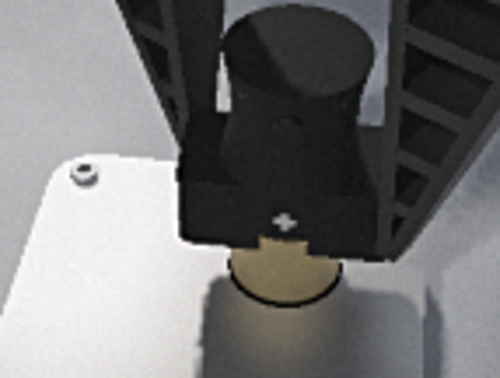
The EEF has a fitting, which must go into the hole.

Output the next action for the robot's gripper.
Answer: It's lined up and straight, so slide it straight in.
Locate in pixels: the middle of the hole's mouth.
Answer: [285, 265]
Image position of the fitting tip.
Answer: [285, 264]
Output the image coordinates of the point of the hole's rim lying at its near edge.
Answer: [282, 308]
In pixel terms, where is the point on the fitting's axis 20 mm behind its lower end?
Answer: [291, 167]
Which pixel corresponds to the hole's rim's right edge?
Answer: [342, 268]
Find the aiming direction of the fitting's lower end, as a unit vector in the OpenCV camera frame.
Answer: [-0.03, 0.64, 0.77]
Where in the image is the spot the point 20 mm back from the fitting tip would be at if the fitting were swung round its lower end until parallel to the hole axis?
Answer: [291, 167]
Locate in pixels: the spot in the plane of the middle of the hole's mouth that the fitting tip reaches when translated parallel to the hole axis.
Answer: [285, 265]
